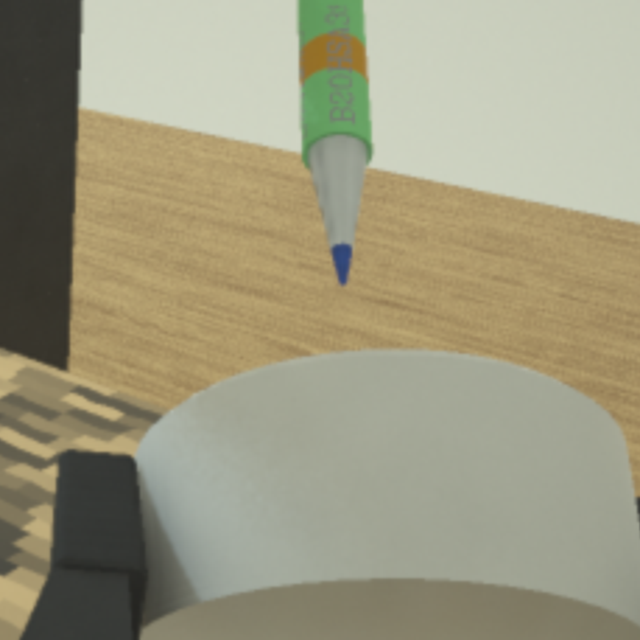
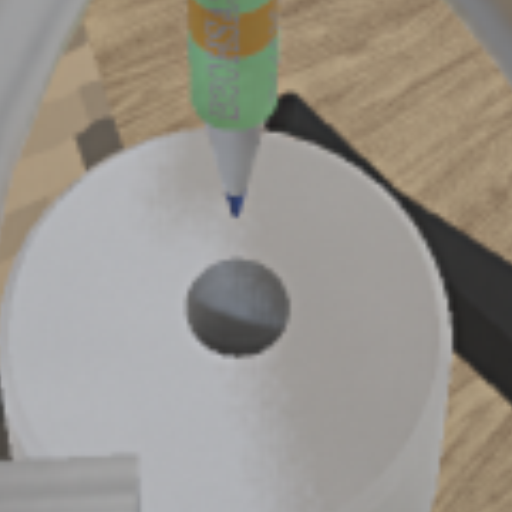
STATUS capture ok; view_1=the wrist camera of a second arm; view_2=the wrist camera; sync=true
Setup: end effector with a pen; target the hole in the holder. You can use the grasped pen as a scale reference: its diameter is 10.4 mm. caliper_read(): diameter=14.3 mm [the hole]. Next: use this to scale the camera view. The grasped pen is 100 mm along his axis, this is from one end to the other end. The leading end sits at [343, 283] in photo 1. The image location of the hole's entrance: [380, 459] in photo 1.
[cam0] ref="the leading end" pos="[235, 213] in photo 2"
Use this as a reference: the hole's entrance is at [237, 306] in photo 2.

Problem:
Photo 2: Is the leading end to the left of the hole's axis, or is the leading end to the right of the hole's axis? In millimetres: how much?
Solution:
left, 0.1 mm

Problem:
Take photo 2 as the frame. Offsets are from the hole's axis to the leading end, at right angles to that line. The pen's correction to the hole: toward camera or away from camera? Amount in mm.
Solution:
Away from camera, 4.1 mm.

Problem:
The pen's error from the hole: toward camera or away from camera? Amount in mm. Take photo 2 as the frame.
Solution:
Toward camera, 4.1 mm.
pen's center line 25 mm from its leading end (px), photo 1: [336, 144]
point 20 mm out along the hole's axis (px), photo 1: [373, 328]
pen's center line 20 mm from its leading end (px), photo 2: [234, 109]
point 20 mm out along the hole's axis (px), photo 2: [236, 216]
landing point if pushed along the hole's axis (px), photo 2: [237, 335]
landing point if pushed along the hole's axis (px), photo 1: [351, 454]
